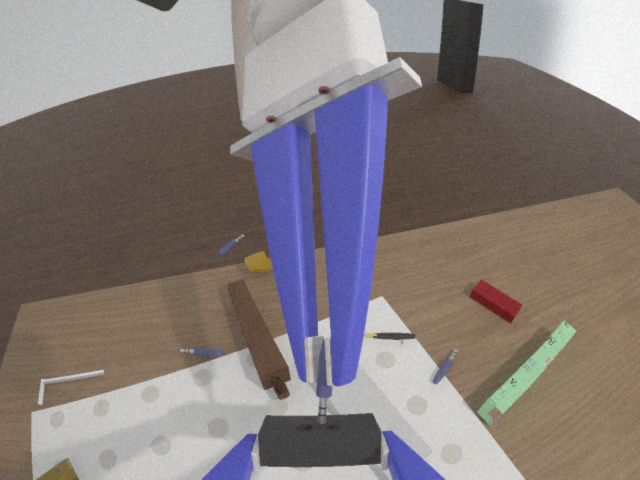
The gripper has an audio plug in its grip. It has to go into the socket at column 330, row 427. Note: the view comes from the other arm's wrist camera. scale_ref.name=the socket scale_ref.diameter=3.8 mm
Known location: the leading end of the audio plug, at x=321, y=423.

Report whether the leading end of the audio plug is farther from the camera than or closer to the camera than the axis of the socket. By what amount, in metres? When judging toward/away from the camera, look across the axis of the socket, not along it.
0.0033 m farther
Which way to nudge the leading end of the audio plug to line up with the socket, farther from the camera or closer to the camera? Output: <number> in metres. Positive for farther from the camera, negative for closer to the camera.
-0.0033
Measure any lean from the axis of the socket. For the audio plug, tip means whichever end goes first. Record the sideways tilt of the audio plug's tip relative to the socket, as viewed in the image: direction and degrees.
Left, 5°
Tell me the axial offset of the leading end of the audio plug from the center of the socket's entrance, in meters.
0.0008
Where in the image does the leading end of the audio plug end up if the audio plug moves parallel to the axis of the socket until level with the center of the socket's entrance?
x=321, y=424
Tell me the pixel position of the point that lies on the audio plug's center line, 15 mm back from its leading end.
x=324, y=392
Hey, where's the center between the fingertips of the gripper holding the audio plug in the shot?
x=326, y=382
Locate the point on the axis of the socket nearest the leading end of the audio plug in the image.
x=330, y=425
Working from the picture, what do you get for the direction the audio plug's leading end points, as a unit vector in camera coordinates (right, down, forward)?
[-0.07, 1.00, -0.01]
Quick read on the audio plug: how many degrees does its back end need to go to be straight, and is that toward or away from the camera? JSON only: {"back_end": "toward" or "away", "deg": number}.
{"back_end": "away", "deg": 8}
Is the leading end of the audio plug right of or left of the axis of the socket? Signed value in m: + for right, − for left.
-0.0037
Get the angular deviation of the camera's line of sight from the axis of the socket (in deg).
68
